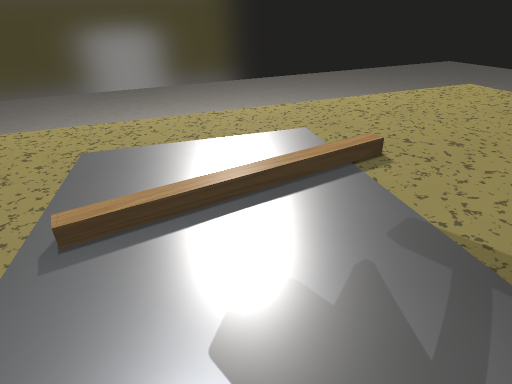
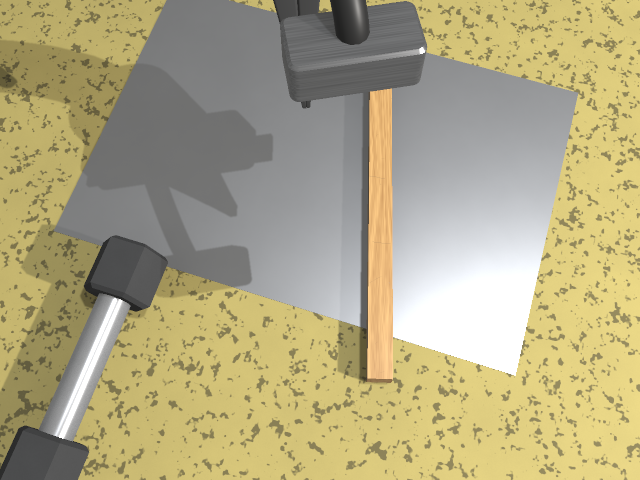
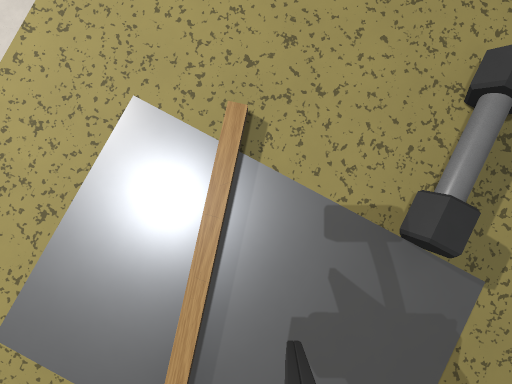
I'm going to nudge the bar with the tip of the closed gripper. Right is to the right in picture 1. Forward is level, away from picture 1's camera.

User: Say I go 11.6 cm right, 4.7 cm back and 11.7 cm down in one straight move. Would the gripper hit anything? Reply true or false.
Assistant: false
